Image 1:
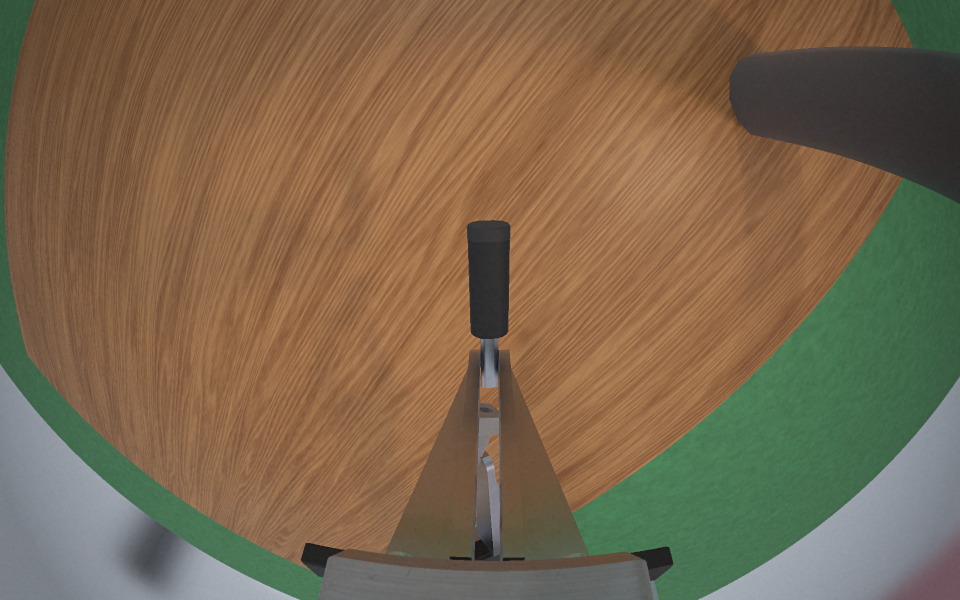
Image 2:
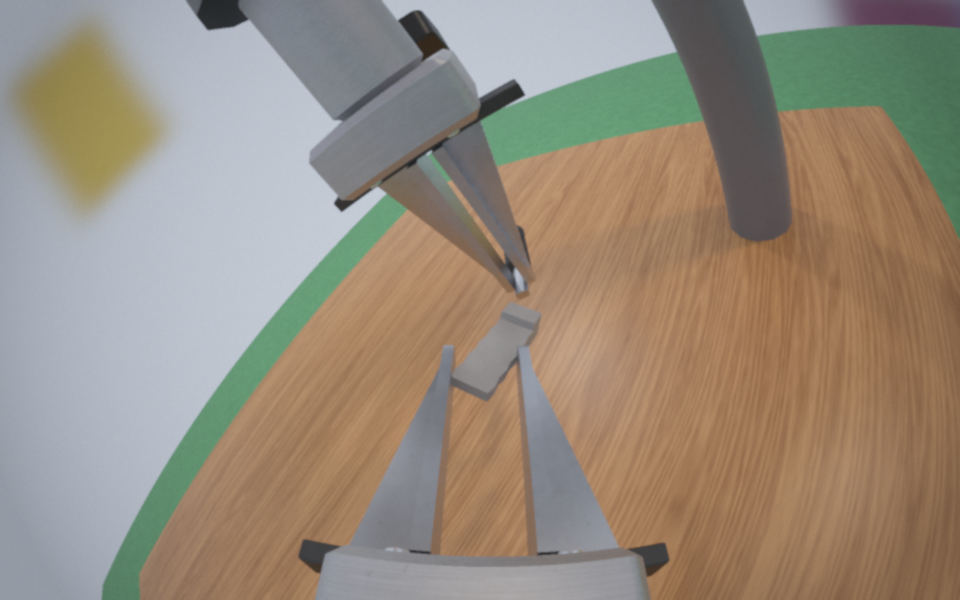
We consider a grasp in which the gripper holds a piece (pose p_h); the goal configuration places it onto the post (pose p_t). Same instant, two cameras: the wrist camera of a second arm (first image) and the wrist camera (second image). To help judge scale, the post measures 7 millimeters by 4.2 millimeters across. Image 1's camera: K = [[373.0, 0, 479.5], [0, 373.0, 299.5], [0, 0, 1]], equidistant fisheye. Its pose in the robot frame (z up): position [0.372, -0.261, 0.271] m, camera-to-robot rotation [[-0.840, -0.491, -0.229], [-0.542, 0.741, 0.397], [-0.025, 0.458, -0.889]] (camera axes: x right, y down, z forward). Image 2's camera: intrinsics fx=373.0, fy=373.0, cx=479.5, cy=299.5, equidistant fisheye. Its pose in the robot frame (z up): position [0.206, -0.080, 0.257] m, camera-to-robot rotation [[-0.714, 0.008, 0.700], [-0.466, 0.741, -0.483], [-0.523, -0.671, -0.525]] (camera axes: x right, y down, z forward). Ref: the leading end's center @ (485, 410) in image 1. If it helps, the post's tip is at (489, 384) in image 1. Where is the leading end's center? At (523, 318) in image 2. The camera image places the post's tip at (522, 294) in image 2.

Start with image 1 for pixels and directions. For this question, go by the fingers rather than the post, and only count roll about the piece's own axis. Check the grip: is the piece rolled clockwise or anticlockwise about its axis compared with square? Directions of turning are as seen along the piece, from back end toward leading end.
Clockwise
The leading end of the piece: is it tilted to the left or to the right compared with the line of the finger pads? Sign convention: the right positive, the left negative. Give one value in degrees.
26.9
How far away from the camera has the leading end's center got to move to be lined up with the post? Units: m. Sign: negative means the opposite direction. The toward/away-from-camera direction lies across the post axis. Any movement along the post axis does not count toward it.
-0.0014
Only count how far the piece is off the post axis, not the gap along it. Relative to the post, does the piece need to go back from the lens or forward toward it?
Forward toward the lens, 1.4 mm.
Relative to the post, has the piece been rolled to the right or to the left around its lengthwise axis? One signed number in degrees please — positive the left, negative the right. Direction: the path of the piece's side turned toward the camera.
-31.0
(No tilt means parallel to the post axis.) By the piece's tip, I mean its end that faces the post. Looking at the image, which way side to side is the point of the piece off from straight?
Right
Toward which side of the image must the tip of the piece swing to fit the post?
Left
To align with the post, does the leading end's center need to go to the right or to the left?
Right
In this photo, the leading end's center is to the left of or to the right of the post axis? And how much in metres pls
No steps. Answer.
0.0018 m left
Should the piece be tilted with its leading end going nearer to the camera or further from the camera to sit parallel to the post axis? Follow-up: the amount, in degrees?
19.4° nearer
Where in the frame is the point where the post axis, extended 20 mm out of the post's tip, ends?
(489, 419)
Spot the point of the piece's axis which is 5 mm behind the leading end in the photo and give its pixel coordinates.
(481, 419)
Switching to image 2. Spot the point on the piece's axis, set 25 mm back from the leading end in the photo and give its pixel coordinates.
(500, 349)
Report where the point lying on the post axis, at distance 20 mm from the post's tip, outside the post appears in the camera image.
(526, 321)
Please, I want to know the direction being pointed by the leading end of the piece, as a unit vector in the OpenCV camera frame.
[0.47, -0.45, 0.76]
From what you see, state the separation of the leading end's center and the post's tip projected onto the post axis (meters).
0.0155
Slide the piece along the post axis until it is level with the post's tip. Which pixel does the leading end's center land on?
(520, 298)
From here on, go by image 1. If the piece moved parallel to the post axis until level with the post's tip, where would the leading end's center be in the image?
(485, 382)
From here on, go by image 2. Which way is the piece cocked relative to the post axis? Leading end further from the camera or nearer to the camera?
Further
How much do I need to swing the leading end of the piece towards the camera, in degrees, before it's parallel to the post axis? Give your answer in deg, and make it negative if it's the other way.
10.9
